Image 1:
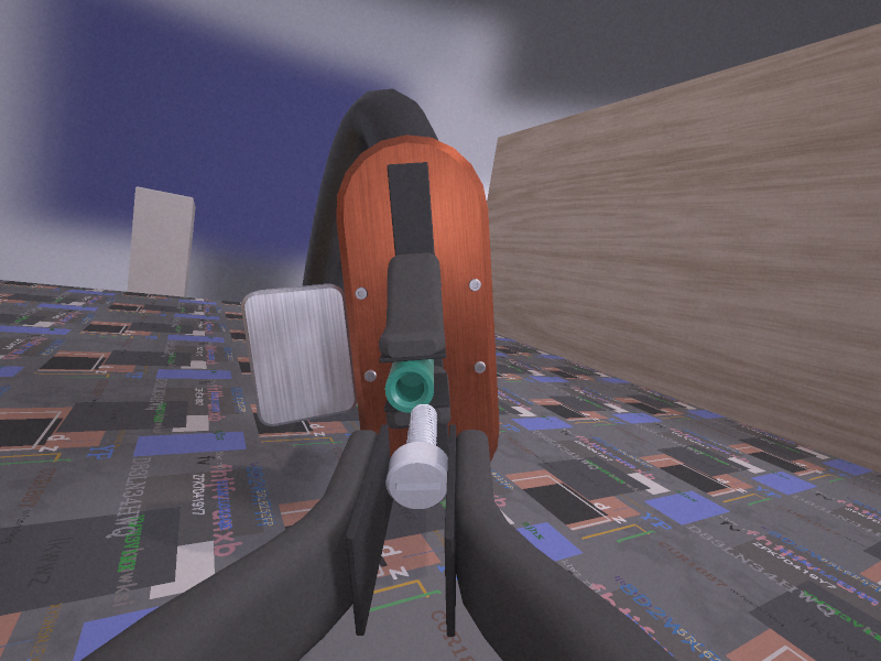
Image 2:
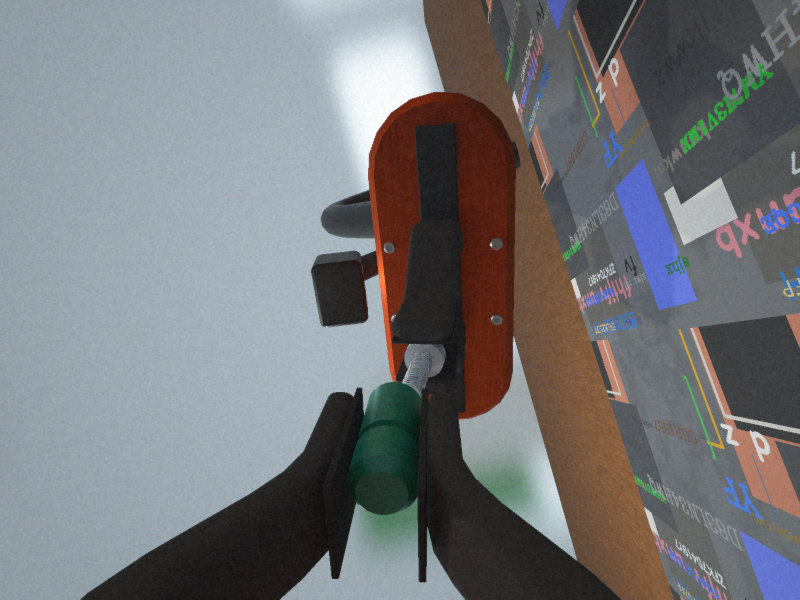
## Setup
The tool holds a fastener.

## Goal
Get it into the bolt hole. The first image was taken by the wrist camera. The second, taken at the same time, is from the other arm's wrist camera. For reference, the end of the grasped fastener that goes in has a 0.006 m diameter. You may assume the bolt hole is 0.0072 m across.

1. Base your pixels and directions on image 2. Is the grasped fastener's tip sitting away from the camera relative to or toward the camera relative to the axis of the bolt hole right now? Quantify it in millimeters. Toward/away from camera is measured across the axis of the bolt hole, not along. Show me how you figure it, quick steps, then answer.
Image 2: leading end at (409, 394), bolt hole at (395, 406)
Image 1: leading end at (423, 414), bolt hole at (409, 389)
Let g be the gap along the axis, d the offset away from image 2's camera, and s the offset to the right in image 2
s ≈ 2.9 mm
In image 2 it looks 3.2 mm out along the axis: 0.56 g - 0.83 d + 0.02 s = 3.2
In image 1 it looks 4.0 mm across the axis (right is positive): 0.93 d + 0.36 s = 4.0
Solving: g = 10.3 mm, d = 3.2 mm
=> Away, 3.2 mm

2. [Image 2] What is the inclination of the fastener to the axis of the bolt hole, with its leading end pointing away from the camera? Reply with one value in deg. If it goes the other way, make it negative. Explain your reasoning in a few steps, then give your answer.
Leading end at (409, 394)
20 mm back along its center line: (425, 355)
If it were straight, that would be at (413, 357)
The difference has a component of 3.7 px toward the camera
At about 3.09 px/mm, that's 3.7 / 3.09 = 1.2 mm
Its tail end leans asin(1.2 / 20) = 3° that way, so its leading end points away from the camera
=> 3

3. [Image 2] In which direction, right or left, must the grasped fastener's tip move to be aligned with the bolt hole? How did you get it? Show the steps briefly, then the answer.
Leading end at (409, 394), bolt hole at (395, 406)
Gap along the axis ≈ 10.2 mm
Pushed straight in, it lands at (406, 420)
Its miss has a component of 13.4 px right
Scale that way ≈ 4.58 px/mm
Offset = 13.4 / 4.58 = 2.9 mm
=> Left
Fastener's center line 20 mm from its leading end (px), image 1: (418, 477)
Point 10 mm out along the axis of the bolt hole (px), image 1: (407, 405)
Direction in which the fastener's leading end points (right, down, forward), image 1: [-0.02, -0.35, 0.94]
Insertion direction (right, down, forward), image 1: [-0.04, -0.18, 0.98]
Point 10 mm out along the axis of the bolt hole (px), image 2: (398, 382)
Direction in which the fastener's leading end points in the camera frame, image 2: [-0.23, 0.32, -0.92]
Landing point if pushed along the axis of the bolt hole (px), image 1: (424, 398)
